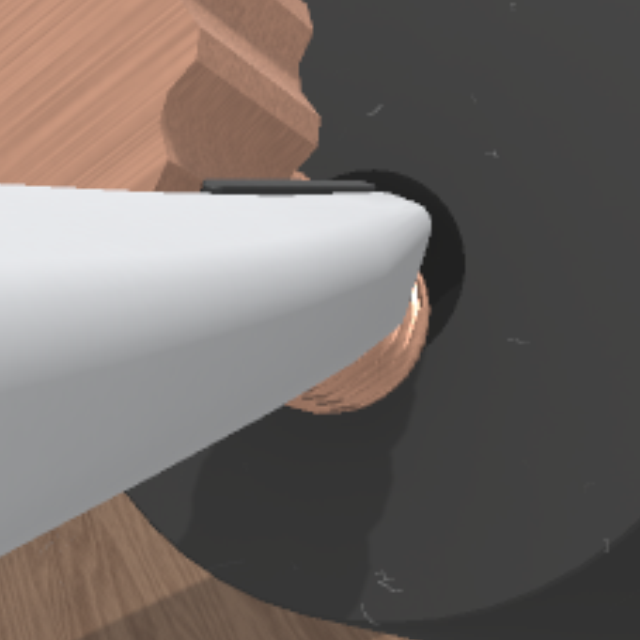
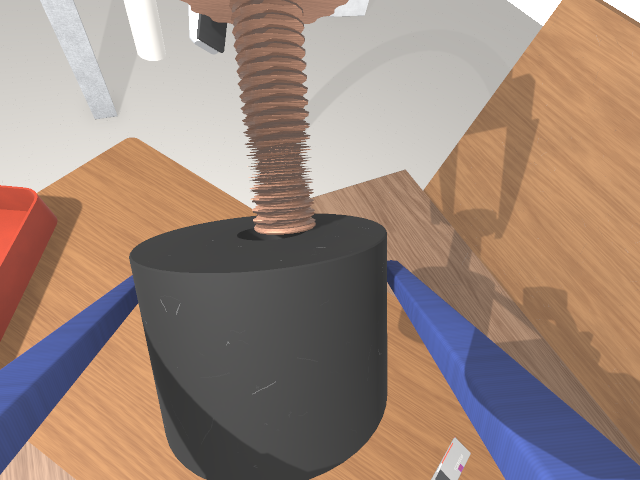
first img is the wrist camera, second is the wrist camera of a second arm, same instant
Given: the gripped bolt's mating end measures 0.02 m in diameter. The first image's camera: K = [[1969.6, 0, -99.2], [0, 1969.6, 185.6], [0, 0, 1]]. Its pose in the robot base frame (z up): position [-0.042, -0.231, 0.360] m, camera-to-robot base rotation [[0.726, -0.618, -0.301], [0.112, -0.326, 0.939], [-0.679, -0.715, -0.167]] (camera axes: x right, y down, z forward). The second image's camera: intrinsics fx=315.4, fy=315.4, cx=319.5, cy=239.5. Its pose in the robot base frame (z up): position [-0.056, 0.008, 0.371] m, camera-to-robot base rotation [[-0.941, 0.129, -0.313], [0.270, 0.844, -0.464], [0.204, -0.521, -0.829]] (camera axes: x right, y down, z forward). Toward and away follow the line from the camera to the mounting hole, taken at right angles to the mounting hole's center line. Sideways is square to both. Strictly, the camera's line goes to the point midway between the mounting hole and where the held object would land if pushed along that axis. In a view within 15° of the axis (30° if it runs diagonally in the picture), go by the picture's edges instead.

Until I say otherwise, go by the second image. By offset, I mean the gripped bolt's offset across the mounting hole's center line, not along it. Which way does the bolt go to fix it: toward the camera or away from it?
Toward the camera, 4 mm.
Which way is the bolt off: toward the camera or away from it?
Away from the camera, 4 mm.
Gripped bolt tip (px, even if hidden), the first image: [337, 318]
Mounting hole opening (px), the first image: [361, 270]
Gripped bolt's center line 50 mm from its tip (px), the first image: [104, 189]
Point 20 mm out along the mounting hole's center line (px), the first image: [282, 221]
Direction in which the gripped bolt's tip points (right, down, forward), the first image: [0.55, 0.26, 0.79]
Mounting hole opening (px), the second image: [272, 231]
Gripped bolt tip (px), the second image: [285, 228]
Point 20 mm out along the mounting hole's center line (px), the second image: [266, 164]
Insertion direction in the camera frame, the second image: [0.05, 0.97, 0.24]
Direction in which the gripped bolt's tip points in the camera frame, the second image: [0.05, 0.97, 0.24]
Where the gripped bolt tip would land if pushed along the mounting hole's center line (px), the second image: [285, 228]
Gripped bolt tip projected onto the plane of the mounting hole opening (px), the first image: [338, 319]
